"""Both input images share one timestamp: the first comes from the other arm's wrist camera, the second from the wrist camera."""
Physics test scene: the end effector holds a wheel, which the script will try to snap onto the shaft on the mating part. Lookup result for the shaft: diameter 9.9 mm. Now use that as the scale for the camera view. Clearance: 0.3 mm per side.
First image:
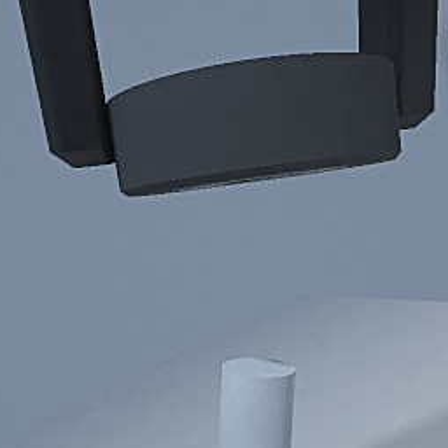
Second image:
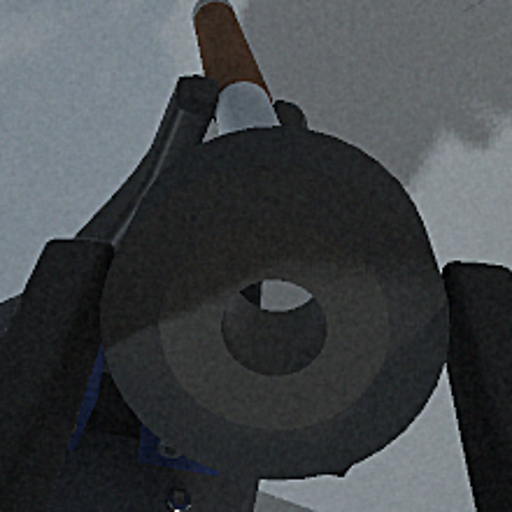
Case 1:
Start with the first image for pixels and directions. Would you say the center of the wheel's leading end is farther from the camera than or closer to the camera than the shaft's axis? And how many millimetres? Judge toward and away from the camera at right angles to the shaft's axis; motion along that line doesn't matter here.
2 mm closer
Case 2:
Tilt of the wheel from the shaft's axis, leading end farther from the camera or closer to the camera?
Farther
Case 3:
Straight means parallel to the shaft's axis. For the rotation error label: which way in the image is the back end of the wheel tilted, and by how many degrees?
Left, 10.6°
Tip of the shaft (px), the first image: (258, 367)
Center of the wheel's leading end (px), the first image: (260, 179)
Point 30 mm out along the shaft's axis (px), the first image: (270, 139)
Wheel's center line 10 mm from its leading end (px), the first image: (249, 97)
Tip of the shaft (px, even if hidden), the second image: (260, 164)
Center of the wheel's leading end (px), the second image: (277, 268)
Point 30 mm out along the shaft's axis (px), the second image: (298, 285)
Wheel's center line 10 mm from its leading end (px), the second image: (274, 324)
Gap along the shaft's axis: 25 mm
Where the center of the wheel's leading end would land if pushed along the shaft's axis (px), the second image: (250, 172)
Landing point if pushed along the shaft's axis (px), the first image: (251, 370)
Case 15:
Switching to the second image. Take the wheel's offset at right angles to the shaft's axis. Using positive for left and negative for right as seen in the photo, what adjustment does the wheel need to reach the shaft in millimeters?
-2 mm
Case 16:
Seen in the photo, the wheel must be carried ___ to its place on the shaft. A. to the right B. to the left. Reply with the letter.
A
